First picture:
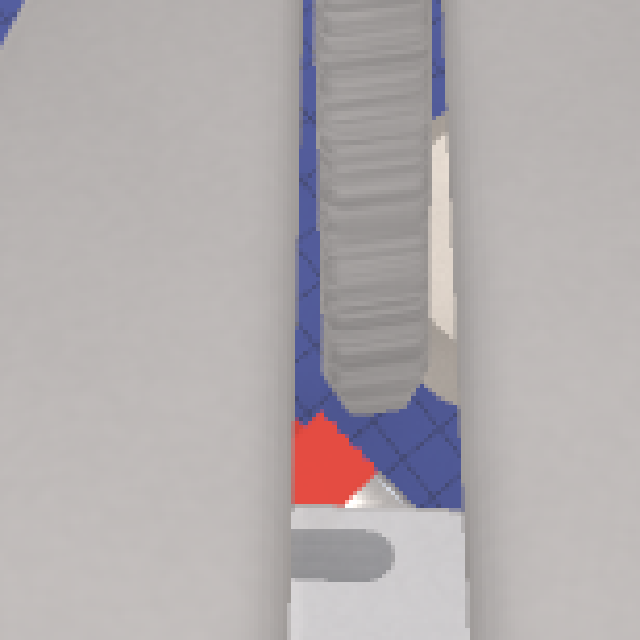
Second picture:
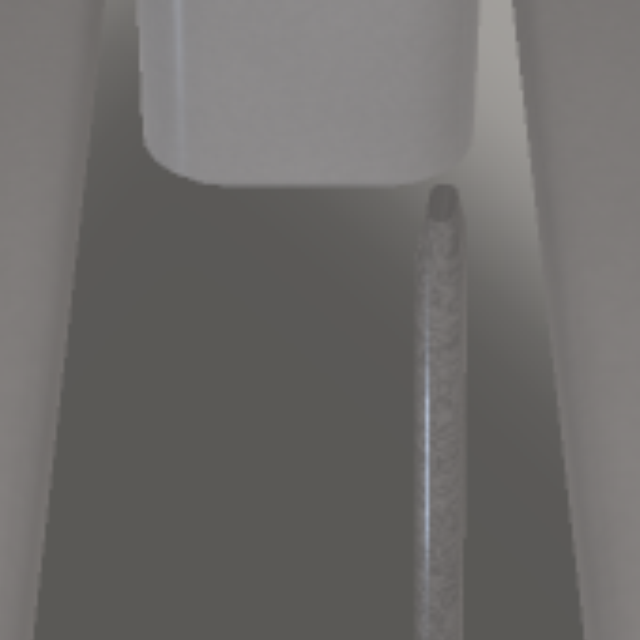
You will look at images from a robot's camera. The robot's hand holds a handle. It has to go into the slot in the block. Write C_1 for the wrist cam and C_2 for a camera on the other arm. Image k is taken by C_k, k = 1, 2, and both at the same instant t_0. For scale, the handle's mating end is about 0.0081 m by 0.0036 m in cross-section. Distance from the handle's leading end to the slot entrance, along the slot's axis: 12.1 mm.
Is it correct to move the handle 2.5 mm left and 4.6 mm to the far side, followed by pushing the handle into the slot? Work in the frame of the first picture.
No. That move goes the wrong way. Swing the handle's back end 3° right, pivoting on its leading end. Twist it 9° clockwise, as seen from its back end. Shift the handle 2.5 mm left and 4.6 mm to the near side. Then slide it straight in.
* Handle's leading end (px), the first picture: (376, 401)
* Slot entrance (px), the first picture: (333, 554)
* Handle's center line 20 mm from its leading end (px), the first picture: (374, 208)
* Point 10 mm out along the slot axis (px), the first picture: (338, 467)
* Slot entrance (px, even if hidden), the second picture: (389, 102)
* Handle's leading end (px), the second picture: (442, 202)
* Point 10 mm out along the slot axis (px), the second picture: (386, 205)
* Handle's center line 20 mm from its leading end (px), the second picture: (441, 399)
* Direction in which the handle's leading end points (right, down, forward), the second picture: [-0.02, -0.90, -0.44]
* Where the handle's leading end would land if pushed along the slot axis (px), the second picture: (446, 80)
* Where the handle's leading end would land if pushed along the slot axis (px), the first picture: (368, 507)
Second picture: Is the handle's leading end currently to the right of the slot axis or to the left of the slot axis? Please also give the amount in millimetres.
4.3 mm right
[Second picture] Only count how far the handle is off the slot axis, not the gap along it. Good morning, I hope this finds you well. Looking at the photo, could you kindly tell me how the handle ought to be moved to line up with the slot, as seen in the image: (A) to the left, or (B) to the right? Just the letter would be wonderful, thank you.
A
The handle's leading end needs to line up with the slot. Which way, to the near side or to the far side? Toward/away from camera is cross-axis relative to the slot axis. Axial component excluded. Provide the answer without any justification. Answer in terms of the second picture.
Near side
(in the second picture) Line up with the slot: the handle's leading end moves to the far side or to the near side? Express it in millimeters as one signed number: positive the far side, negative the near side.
-3.0
